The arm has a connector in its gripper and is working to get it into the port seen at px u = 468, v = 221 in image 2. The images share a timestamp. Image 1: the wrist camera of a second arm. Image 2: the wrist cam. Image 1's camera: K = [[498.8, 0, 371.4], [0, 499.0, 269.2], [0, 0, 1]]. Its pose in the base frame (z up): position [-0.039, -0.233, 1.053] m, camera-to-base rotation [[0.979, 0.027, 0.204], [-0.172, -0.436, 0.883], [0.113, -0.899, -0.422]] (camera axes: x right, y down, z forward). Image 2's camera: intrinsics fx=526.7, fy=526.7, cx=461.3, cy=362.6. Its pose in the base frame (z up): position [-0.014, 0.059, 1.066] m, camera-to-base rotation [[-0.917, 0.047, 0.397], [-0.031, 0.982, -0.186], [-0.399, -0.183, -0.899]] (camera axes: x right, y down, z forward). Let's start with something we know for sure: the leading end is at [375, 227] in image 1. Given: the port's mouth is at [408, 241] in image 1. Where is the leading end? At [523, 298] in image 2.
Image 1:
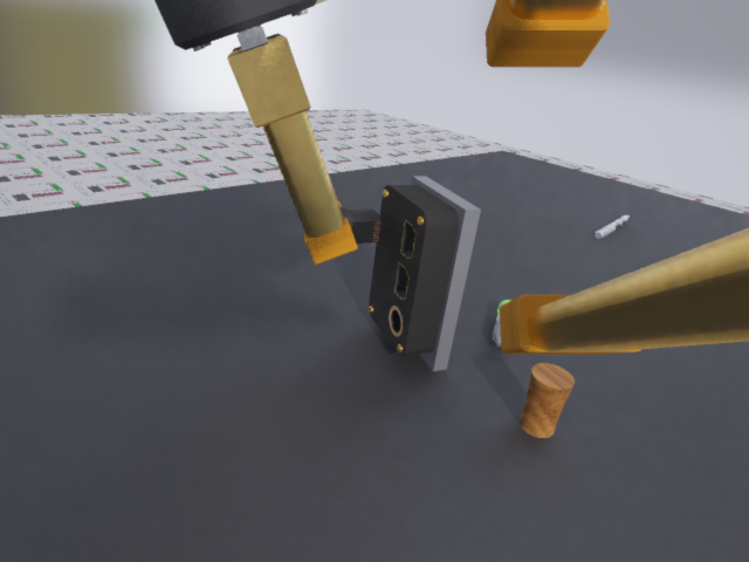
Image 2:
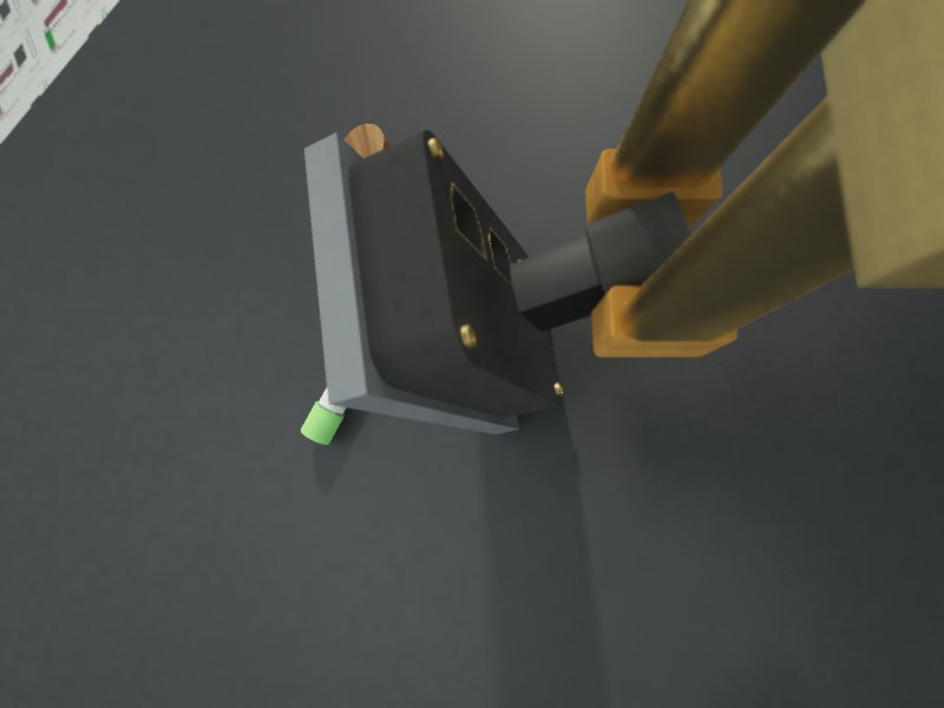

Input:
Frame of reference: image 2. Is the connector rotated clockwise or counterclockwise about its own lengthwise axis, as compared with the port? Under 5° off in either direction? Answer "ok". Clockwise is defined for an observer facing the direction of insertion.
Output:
ok
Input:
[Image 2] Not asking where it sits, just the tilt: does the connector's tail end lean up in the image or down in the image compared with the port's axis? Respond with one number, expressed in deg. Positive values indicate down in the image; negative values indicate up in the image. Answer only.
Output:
-2
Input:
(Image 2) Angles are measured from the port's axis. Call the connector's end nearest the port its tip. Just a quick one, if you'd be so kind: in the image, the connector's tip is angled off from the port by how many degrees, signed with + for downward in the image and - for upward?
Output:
+2°
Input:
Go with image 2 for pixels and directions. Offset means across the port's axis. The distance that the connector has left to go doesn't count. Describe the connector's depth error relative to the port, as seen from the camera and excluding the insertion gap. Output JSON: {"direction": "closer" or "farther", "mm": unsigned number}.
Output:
{"direction": "closer", "mm": 10}
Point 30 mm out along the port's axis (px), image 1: [354, 243]
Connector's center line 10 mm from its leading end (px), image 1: [359, 228]
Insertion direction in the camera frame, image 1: [0.92, -0.06, 0.38]
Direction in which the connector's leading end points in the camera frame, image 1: [0.90, -0.08, 0.42]
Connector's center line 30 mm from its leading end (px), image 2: [660, 249]
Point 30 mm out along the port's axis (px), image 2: [591, 174]
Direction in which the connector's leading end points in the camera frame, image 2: [-0.89, 0.29, 0.34]
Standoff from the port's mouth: 9 mm
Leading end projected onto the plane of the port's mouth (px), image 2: [485, 310]
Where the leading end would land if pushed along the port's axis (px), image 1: [390, 226]
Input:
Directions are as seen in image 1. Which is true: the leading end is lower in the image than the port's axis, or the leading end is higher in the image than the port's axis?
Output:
Higher
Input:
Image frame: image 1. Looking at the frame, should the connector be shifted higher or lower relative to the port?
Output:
Lower
